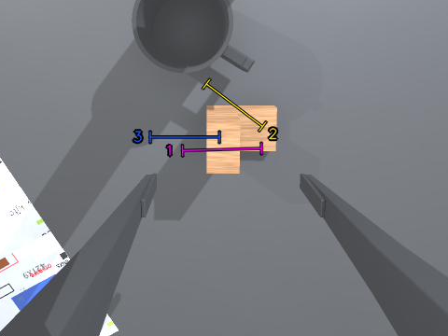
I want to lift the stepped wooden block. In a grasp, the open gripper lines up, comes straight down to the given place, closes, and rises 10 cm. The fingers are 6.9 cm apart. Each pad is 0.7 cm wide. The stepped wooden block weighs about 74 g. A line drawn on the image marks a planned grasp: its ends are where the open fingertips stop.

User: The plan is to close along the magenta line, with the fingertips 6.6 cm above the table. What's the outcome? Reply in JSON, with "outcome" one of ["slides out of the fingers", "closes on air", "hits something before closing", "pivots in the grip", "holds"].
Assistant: {"outcome": "holds"}
